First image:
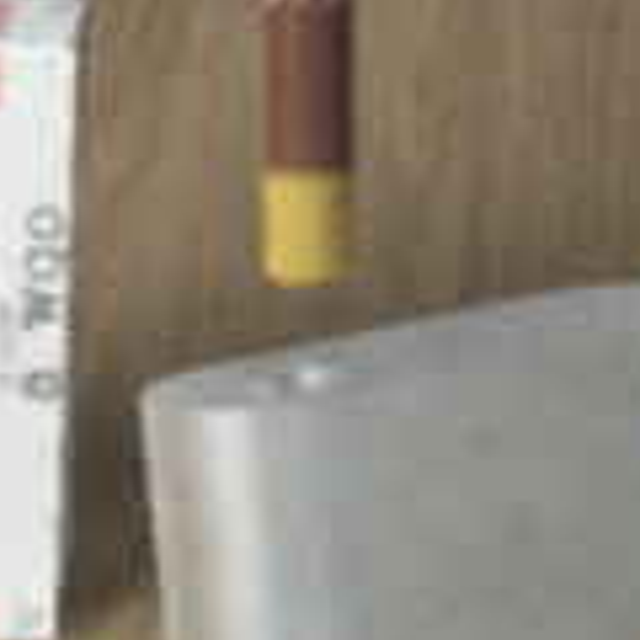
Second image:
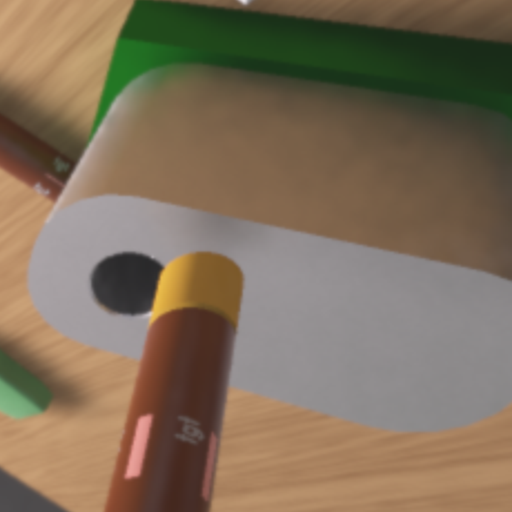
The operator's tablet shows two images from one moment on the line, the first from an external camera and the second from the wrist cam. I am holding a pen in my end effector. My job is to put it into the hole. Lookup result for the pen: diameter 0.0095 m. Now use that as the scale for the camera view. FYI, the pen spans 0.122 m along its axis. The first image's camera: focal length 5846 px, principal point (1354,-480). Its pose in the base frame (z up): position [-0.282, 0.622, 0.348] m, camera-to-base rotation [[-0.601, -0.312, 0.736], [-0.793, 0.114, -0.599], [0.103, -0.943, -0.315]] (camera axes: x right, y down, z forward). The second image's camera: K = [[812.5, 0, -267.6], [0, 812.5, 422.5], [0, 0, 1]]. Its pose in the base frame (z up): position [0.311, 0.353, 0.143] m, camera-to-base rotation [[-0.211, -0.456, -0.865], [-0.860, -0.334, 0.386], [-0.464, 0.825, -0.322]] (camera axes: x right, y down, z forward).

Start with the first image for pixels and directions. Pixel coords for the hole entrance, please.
(291,378)

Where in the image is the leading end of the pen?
(311,278)

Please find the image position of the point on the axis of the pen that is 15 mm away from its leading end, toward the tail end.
(310,138)

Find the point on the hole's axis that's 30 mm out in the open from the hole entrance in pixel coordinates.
(262,93)

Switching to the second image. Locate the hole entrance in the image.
(129,286)

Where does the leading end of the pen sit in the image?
(201,277)

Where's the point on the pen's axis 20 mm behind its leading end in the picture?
(181,381)

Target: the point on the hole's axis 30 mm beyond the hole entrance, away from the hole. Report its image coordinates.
(76,415)

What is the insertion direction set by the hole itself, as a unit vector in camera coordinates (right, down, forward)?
[0.51, -0.64, 0.58]

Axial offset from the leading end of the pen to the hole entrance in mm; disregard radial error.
7.9 mm

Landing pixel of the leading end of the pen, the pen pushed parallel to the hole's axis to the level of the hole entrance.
(212,245)

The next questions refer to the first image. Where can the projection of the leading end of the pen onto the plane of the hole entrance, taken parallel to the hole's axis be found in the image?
(319,352)

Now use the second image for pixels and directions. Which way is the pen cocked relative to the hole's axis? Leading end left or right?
left

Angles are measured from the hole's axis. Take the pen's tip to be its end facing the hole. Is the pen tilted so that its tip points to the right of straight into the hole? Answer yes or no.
no

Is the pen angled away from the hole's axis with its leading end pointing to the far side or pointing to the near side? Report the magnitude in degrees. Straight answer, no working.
near side, 4°

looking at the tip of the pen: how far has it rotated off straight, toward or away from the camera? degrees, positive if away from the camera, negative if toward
-4°

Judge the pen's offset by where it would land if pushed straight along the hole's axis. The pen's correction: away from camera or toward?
Away from the camera.

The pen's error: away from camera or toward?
Toward the camera.

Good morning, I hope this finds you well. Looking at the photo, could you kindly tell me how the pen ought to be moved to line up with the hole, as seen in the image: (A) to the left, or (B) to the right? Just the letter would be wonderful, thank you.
A

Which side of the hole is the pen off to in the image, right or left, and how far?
Right, 8.2 mm

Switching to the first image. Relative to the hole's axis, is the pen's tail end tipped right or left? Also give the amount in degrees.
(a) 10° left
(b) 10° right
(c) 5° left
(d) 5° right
d

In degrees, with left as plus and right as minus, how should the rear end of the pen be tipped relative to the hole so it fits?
+5°

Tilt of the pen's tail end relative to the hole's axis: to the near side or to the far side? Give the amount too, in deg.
near side, 1°
